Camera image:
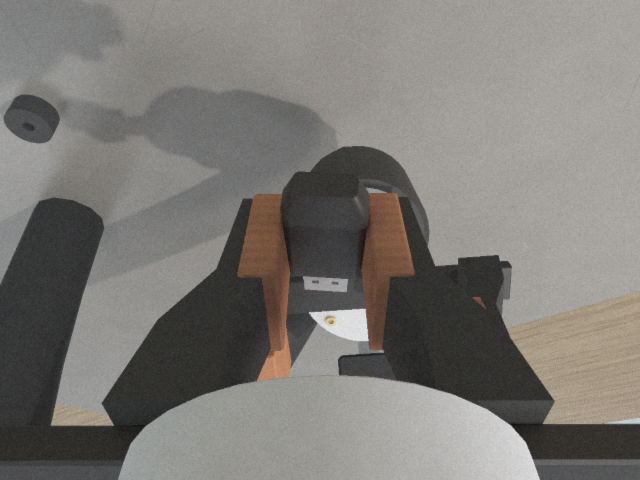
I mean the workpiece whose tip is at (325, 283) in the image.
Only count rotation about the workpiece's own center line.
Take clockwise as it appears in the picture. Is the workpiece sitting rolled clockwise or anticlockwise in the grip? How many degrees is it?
4.5° clockwise
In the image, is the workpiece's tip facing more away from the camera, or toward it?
away
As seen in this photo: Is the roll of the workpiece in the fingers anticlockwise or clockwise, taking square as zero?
clockwise
